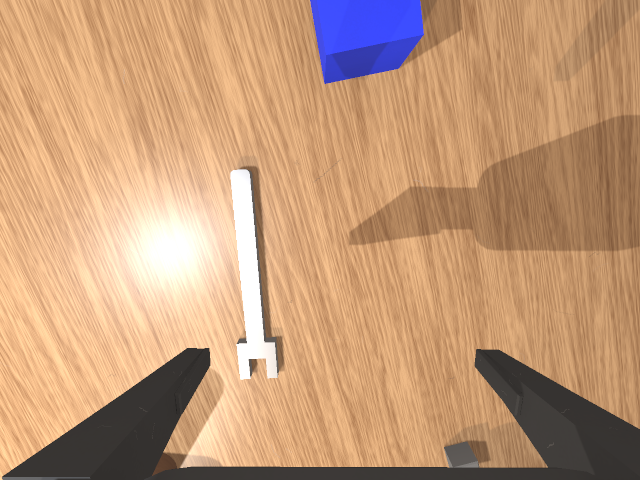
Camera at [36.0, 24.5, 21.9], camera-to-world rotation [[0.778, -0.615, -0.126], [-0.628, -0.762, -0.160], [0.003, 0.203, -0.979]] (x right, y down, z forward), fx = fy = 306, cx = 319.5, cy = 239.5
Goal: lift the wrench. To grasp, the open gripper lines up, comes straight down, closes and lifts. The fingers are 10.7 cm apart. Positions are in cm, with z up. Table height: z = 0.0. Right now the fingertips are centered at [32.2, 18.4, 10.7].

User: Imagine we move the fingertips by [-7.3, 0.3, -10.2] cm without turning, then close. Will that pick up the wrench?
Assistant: Yes.

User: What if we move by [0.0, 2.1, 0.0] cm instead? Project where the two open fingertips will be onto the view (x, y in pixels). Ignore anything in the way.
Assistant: [174, 318] and [445, 320]

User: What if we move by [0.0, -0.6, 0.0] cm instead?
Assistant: [221, 366] and [483, 368]

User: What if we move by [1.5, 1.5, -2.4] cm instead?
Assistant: [229, 284] and [458, 286]

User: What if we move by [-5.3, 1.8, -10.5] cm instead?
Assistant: [190, 298] and [332, 299]

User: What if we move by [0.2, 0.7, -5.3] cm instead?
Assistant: [237, 292] and [425, 293]

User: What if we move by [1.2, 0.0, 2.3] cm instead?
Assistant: [211, 376] and [539, 378]

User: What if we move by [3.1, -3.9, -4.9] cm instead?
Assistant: [327, 323] and [515, 324]

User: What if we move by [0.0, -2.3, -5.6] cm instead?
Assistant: [269, 328] and [448, 329]
